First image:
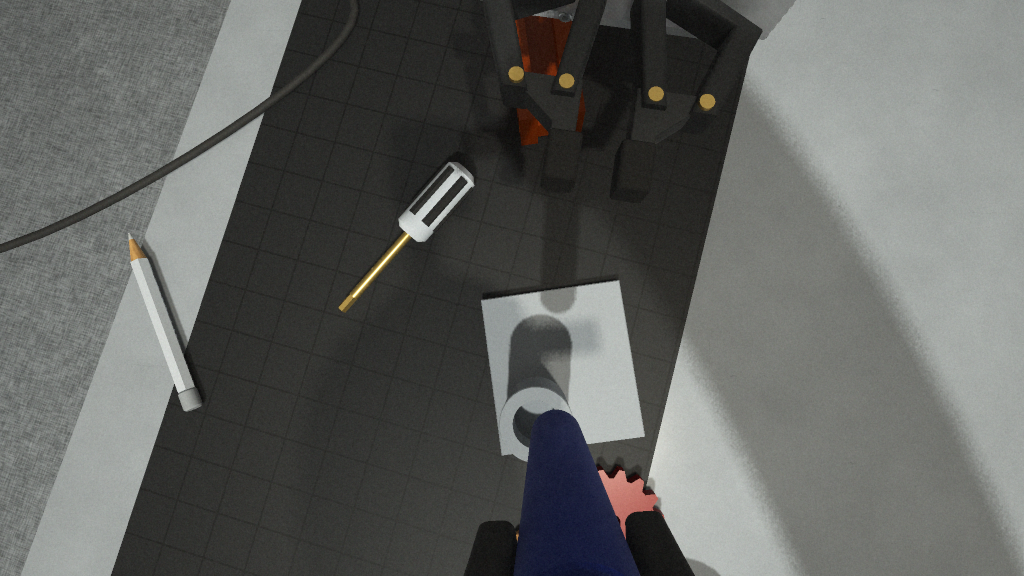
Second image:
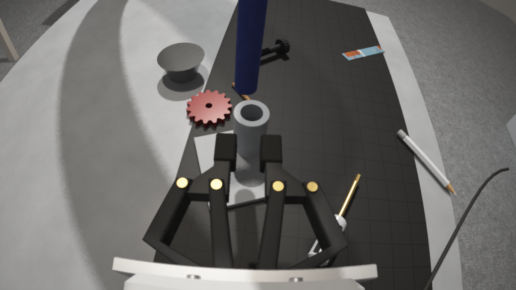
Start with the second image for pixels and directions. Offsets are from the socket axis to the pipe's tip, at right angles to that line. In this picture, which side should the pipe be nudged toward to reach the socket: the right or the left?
It should be nudged toward the right.

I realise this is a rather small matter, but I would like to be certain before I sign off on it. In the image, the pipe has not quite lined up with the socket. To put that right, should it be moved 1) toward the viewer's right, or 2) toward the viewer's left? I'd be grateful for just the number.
1

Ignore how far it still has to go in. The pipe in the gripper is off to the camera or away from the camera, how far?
To the camera, 3.7 mm.
